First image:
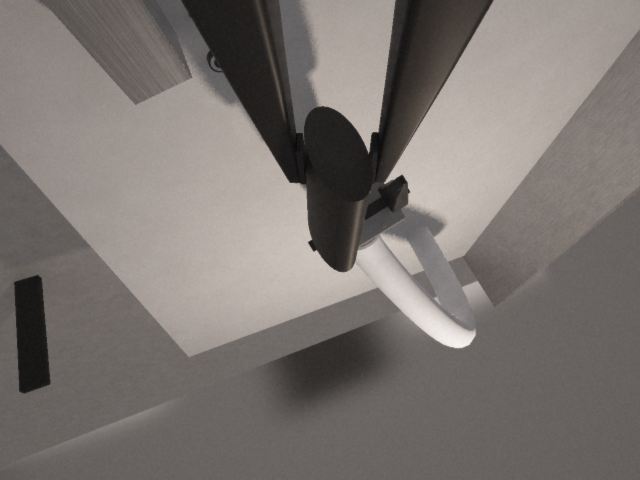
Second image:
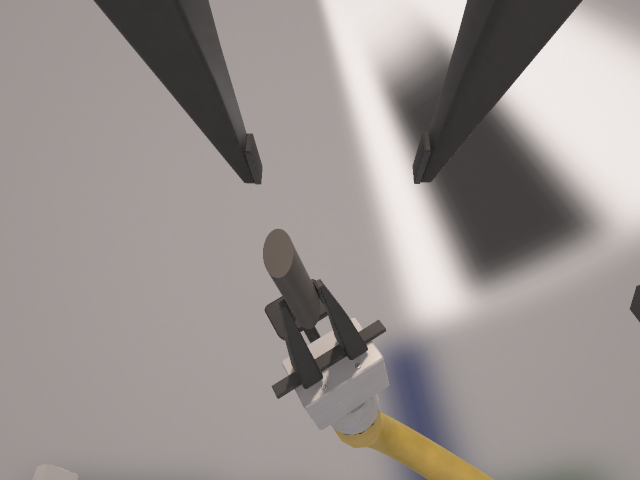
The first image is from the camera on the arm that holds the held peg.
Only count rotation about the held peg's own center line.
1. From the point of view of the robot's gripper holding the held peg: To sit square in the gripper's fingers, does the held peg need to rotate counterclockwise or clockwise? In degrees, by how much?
19° clockwise

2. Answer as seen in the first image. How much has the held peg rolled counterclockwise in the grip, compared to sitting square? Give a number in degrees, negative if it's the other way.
19

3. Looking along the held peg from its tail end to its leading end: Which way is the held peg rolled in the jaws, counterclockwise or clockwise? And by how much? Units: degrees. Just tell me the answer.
19° counterclockwise

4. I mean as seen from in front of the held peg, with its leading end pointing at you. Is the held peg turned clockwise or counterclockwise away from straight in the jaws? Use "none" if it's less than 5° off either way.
Clockwise
